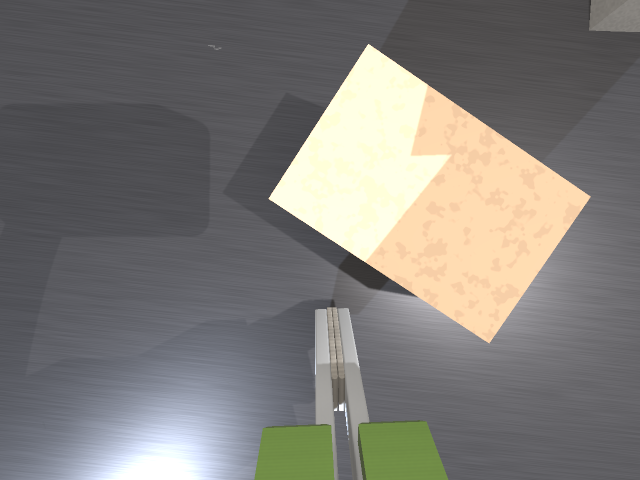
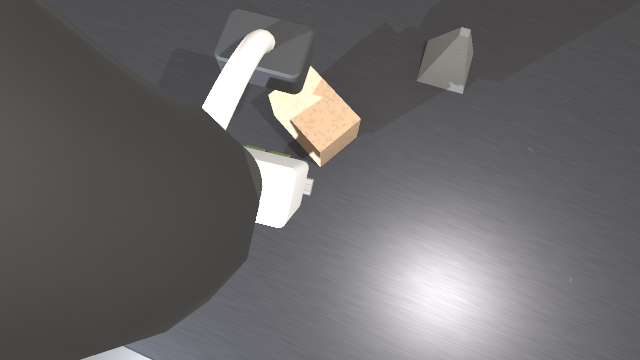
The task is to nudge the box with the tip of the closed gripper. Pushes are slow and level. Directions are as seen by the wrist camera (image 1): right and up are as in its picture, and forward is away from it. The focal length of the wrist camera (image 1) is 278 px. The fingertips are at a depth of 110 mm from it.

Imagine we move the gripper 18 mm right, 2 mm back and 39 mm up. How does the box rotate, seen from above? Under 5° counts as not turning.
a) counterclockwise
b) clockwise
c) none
c

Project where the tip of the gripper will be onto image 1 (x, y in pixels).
(378, 222)

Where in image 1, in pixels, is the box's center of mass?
(402, 204)

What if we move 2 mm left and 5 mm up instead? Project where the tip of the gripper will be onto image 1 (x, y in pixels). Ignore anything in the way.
(327, 309)
